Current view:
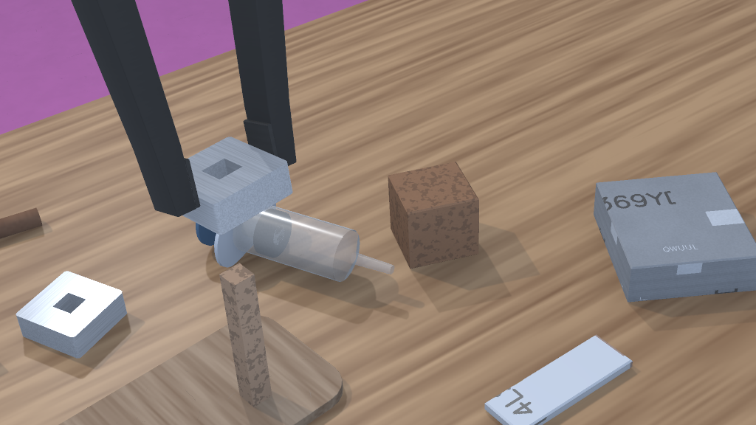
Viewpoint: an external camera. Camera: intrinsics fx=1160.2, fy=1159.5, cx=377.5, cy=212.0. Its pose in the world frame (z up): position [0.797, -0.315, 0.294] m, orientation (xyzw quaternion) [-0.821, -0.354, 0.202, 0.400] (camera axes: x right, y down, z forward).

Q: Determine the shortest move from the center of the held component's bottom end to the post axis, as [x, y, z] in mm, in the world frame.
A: [0.0, -1.4, 0.0]
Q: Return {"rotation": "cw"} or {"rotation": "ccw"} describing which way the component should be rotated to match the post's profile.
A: {"rotation": "cw"}
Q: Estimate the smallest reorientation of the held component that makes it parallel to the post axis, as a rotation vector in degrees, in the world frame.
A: [0, 6, 0]
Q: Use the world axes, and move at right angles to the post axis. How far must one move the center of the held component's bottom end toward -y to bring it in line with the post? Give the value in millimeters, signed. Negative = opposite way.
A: 1.4
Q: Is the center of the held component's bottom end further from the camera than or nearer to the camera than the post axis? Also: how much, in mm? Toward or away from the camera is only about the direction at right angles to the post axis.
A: 0.7 mm further
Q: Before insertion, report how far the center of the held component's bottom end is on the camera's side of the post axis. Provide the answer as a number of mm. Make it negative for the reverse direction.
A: -0.7
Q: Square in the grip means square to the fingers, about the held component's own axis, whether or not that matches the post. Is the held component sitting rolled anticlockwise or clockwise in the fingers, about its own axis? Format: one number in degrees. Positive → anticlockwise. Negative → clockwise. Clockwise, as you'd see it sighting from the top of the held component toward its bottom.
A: -1
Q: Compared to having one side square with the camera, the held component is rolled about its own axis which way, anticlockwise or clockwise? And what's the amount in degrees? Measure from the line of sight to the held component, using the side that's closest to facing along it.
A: 32° anticlockwise
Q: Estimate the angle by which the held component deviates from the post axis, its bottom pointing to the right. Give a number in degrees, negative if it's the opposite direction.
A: 3
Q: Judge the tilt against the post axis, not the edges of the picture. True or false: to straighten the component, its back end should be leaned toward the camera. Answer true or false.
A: true
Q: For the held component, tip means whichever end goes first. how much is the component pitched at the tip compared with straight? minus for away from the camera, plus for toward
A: +5°
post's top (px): [236, 274]
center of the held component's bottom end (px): [228, 199]
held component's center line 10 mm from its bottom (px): [222, 171]
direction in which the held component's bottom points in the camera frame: [0.12, 0.84, 0.53]
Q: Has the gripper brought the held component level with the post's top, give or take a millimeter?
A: no
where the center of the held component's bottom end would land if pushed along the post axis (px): [240, 272]
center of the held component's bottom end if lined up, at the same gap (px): [225, 201]
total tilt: 6°
